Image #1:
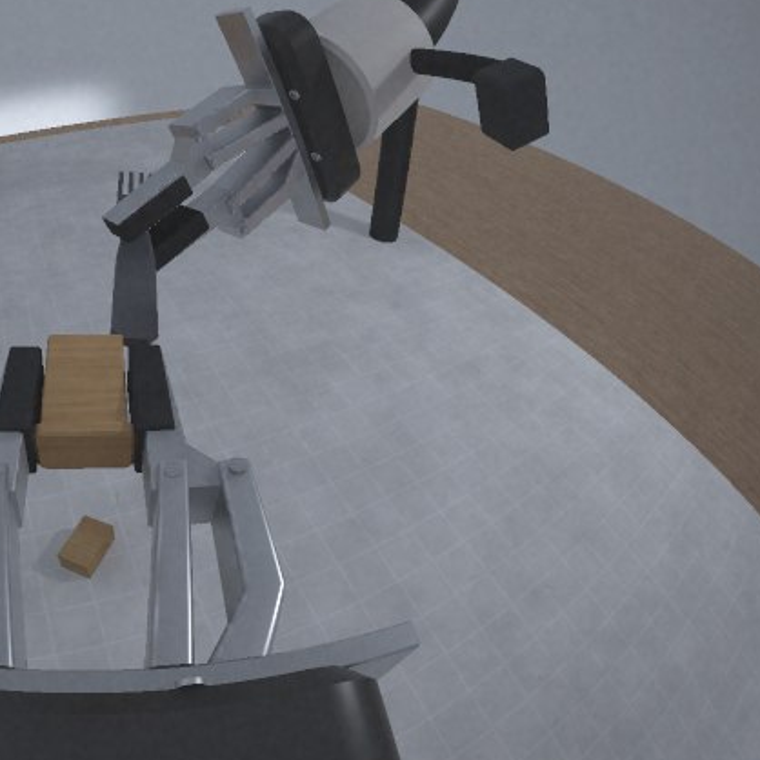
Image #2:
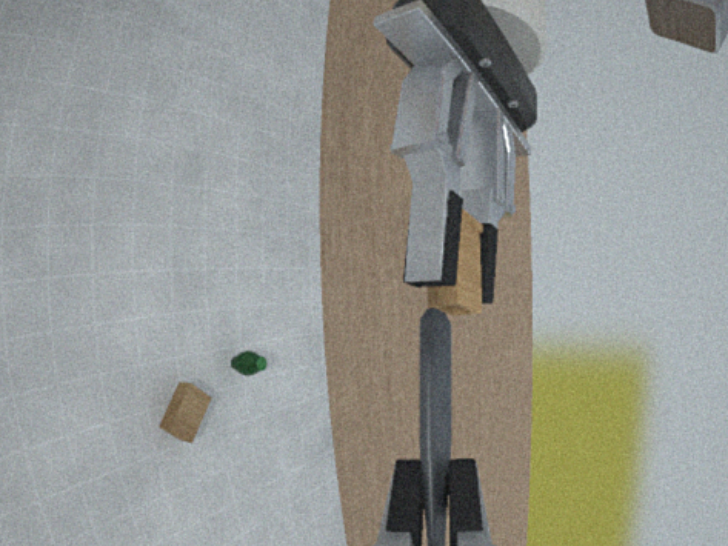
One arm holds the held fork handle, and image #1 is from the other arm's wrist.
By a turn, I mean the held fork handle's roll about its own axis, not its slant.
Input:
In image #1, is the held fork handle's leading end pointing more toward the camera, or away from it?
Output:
Toward
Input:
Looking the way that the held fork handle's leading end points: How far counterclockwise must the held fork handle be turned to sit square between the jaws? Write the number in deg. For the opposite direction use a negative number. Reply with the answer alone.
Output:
-30.3
